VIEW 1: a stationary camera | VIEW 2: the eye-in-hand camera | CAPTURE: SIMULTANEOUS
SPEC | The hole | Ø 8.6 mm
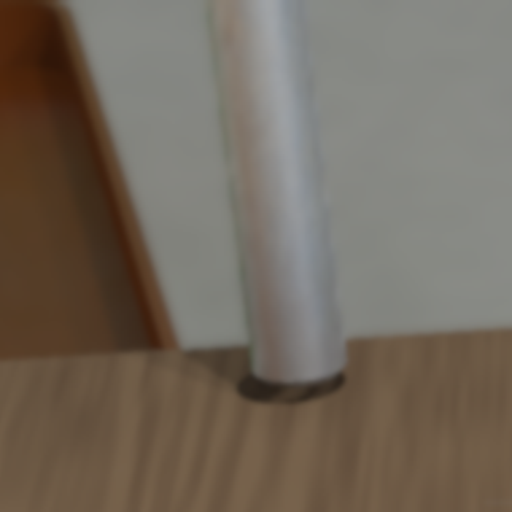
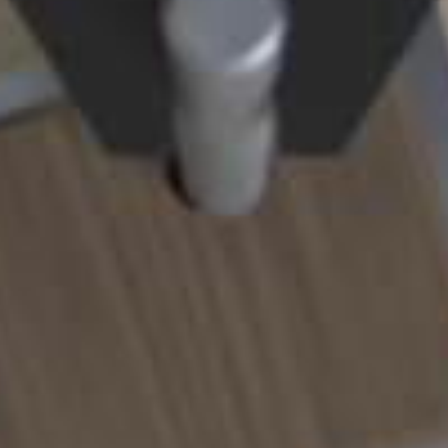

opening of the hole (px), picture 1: (291, 383)
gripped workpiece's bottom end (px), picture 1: (300, 372)
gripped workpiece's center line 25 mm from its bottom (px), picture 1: (262, 60)
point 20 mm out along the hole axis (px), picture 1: (260, 138)
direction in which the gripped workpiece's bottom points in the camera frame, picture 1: [0.04, 0.88, 0.47]
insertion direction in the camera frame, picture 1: [0.04, 0.88, 0.47]
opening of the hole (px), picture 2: (208, 166)
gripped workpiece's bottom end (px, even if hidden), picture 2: (223, 178)
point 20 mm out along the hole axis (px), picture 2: (206, 130)
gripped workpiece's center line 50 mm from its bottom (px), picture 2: (223, 68)
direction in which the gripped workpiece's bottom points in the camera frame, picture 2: [0.00, -0.08, 1.00]
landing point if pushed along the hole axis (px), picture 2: (223, 180)
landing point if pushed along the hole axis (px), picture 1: (302, 390)
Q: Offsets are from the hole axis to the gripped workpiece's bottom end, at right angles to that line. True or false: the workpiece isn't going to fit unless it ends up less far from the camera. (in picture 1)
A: False
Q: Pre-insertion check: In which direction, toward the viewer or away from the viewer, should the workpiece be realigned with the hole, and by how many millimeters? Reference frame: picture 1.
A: Away from the viewer, 1.7 mm
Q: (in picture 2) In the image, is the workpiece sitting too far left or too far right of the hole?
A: Right
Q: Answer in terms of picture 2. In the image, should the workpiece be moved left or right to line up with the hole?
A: Left
